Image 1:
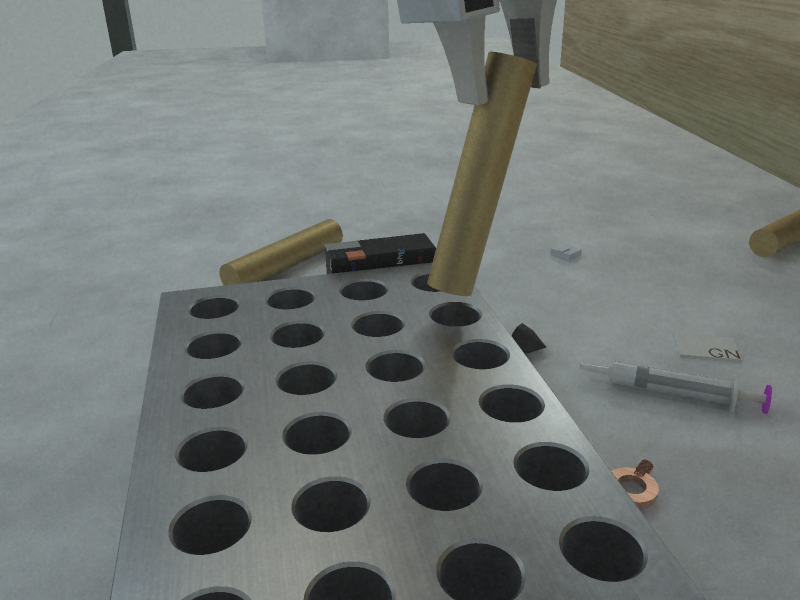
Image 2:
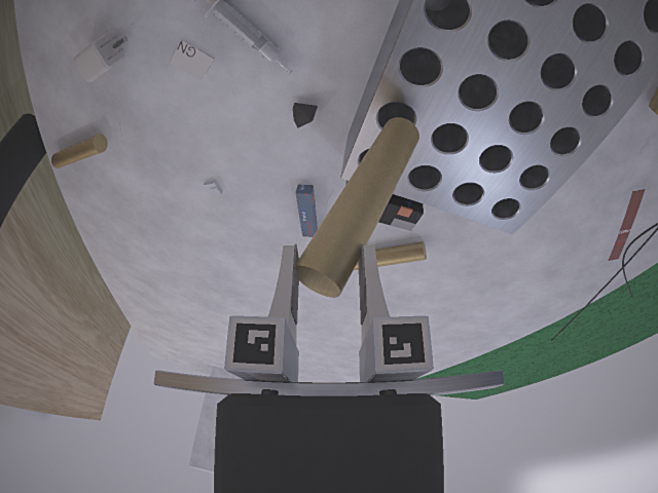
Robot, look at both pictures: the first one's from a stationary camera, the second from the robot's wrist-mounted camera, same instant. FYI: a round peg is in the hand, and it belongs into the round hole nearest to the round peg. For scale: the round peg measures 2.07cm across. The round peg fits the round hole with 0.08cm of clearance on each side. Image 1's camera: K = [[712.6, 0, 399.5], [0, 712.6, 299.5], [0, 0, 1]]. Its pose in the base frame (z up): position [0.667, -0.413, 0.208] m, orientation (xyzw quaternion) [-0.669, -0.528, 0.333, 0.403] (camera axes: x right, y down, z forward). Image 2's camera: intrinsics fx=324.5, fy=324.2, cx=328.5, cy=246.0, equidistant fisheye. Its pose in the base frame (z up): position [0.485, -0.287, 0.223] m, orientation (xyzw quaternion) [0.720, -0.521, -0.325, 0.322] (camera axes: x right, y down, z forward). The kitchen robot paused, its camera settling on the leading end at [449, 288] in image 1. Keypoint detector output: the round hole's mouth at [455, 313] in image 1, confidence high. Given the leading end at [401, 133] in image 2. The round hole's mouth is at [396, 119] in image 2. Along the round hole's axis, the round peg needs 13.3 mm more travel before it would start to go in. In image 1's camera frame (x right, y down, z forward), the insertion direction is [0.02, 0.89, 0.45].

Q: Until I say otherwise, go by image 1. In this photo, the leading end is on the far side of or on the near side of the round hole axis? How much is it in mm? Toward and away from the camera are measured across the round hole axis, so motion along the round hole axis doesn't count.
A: Near side, 1 mm
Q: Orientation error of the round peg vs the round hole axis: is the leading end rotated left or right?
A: Left
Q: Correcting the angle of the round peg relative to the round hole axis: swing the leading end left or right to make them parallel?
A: Right
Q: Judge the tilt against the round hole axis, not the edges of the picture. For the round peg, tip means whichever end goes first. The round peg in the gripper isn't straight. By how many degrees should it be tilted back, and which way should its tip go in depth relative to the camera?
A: 13°, tip away from the camera
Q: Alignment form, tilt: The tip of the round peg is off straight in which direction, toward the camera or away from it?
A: The tip is off straight by 13° toward the camera.
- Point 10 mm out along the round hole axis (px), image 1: [455, 294]
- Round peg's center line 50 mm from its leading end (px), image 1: [479, 178]
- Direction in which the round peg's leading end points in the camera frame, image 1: [-0.24, 0.94, 0.25]
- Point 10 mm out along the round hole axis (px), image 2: [396, 128]
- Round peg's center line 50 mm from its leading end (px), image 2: [368, 191]
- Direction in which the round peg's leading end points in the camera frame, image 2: [0.45, -0.76, 0.47]
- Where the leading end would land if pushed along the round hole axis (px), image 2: [400, 120]
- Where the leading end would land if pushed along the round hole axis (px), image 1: [449, 314]
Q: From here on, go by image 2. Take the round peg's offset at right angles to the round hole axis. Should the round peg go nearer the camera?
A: Yes
